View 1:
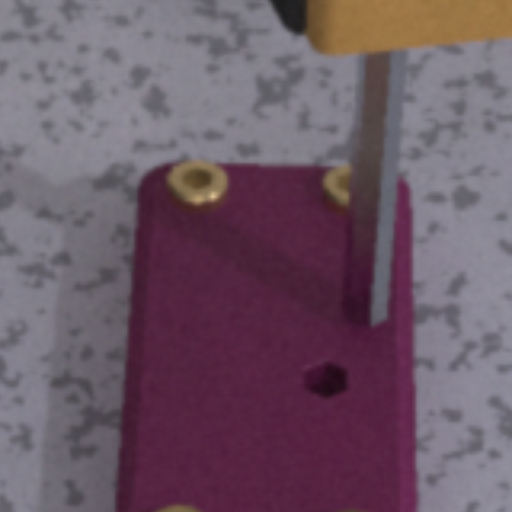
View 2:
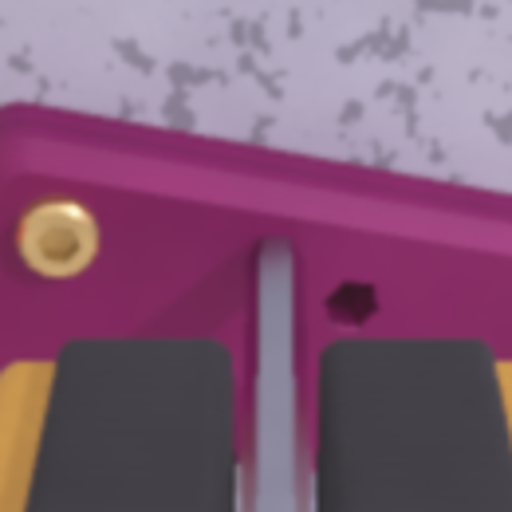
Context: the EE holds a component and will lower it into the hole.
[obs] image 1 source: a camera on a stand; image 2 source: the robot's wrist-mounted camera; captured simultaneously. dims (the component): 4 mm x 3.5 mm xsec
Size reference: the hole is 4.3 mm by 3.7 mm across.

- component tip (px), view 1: (363, 316)
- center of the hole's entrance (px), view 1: (325, 378)
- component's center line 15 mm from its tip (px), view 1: (374, 165)
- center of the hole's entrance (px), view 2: (351, 305)
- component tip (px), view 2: (275, 256)
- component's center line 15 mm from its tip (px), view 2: (275, 374)
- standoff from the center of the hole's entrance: 0 mm
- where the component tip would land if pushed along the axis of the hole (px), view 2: (274, 253)
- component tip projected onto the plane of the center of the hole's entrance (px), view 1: (363, 320)
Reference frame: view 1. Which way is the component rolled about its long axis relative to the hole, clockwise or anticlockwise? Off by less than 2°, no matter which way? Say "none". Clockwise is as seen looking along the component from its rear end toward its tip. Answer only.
anticlockwise
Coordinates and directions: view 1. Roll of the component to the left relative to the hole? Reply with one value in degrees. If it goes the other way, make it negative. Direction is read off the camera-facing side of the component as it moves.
-16
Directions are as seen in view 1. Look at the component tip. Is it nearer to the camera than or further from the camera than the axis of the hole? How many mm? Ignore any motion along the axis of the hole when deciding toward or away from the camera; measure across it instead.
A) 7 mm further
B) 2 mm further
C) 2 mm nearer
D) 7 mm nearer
A
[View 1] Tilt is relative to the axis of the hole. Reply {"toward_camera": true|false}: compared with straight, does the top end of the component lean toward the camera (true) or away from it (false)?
{"toward_camera": false}
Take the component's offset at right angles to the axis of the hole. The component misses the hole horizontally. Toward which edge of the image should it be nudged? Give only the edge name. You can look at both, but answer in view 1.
left
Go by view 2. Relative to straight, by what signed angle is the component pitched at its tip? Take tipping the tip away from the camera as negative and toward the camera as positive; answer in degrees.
-7°
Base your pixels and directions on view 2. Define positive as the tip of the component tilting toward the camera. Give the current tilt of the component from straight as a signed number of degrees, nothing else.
-7
